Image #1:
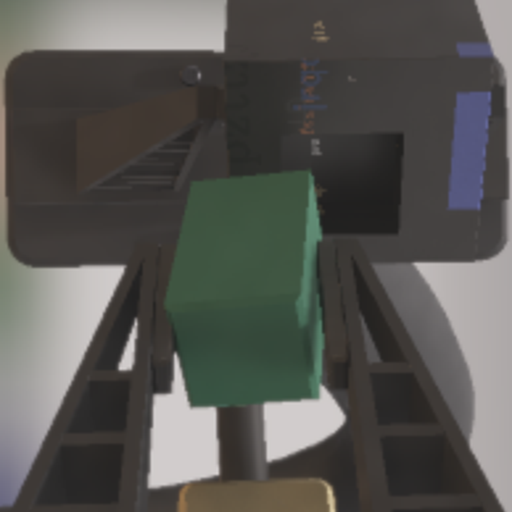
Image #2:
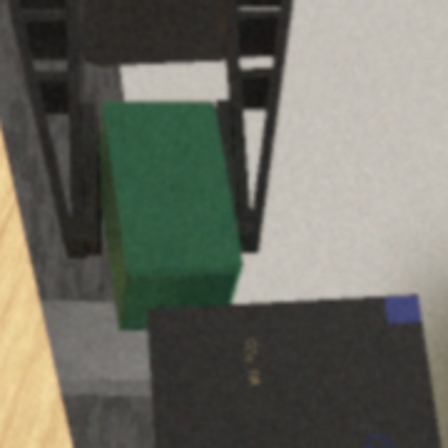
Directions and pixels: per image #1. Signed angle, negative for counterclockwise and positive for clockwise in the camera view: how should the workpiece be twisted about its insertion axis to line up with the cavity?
8°

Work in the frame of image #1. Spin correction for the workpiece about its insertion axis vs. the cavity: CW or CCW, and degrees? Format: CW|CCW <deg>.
CW 8

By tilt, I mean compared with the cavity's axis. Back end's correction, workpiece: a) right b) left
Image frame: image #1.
a

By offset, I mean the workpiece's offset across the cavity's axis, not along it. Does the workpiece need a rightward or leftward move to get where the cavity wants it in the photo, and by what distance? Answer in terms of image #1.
Rightward, 11.1 mm

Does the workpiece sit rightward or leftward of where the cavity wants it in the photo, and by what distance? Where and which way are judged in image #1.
Leftward, 11.1 mm

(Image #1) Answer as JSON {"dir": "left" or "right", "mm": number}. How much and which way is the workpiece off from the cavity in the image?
{"dir": "left", "mm": 11.1}

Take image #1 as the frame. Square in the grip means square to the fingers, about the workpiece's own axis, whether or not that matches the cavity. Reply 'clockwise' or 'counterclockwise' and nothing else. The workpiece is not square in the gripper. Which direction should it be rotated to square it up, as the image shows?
clockwise

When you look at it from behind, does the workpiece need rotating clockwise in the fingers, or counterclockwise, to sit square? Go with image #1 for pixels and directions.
clockwise

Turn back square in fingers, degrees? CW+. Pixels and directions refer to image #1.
+8°
